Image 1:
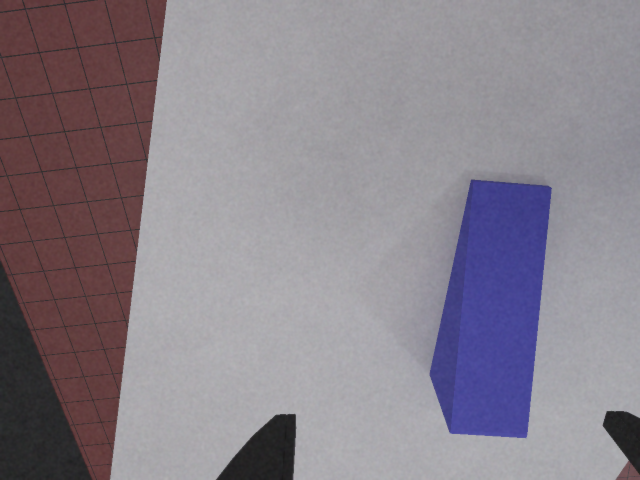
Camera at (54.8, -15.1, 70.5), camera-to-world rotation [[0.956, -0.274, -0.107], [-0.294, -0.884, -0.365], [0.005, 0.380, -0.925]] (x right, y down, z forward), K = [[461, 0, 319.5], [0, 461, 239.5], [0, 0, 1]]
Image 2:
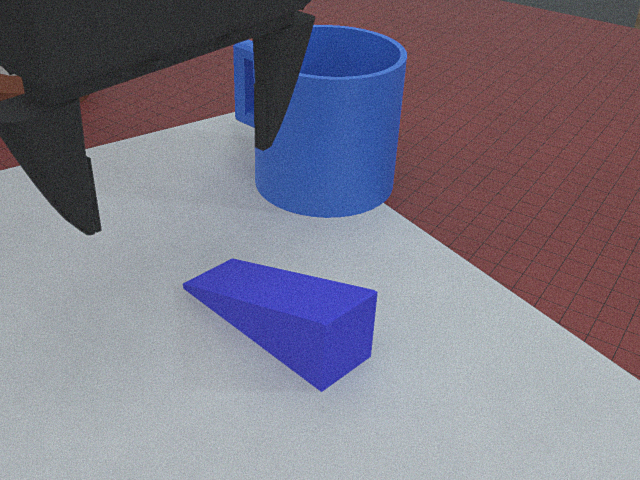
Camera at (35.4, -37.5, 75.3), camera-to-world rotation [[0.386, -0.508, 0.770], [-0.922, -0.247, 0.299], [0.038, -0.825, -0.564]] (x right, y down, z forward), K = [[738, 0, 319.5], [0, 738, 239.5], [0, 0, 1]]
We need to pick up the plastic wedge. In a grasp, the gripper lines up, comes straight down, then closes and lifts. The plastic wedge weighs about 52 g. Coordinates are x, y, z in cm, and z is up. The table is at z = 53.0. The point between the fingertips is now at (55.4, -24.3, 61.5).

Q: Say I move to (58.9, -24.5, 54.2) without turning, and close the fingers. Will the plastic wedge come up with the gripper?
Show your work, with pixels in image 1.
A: Open fingertips: (389, 267) and (587, 265)
Their height above the table: 1.2 cm
Way in: clear.
The fingers overlap it by 0.3 cm from their tips.
Width at the pads: 3.0 cm
Once gripped, the pads press on it head-on.
Weight: about 52 g
Center of mass: (486, 330), 3.0 cm horizontally from the middle of where it's gripped
The pads can hold that.
Answer: Yes
